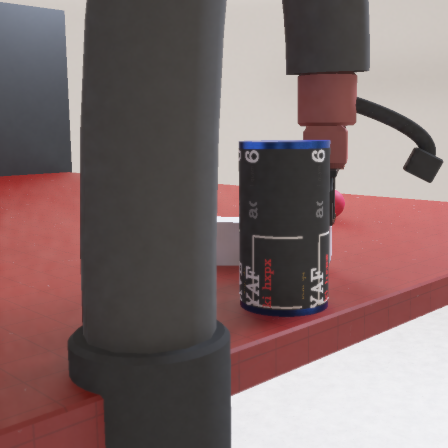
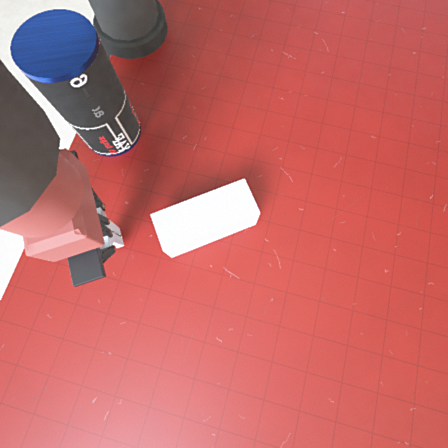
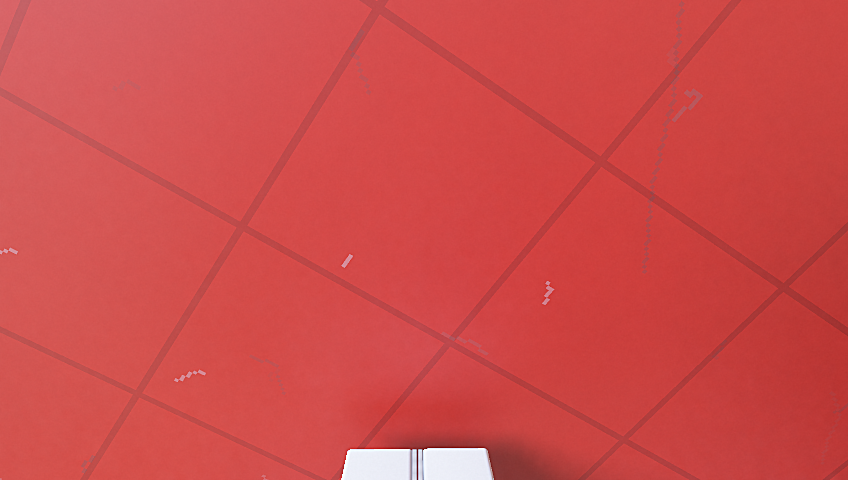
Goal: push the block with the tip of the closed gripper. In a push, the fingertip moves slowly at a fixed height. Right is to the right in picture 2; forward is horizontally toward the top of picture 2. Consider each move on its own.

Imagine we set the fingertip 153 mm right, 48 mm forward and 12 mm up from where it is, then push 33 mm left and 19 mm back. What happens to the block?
It slides along with almost no turn.

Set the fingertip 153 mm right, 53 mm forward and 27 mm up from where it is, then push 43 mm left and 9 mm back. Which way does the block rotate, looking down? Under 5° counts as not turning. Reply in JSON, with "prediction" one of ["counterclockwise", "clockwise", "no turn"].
{"prediction": "counterclockwise"}

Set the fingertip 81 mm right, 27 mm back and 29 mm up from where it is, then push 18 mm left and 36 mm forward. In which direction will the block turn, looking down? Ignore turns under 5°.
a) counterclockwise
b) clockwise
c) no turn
b

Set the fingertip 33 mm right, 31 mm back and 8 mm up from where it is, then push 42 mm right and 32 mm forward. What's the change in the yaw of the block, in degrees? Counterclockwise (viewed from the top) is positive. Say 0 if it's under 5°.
0

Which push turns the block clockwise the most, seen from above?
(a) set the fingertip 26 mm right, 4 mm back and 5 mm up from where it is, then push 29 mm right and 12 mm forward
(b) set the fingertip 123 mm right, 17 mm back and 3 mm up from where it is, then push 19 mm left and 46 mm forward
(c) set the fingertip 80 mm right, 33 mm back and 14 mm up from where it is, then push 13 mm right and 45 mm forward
(c)

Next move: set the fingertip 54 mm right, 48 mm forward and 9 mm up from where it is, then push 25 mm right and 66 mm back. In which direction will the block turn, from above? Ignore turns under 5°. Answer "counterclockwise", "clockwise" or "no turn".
counterclockwise

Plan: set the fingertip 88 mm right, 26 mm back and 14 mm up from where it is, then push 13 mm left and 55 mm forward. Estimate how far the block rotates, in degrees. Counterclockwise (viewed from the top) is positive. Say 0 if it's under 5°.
-47

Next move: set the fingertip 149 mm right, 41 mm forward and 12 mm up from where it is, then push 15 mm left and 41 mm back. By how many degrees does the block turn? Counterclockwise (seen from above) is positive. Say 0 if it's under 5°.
-23
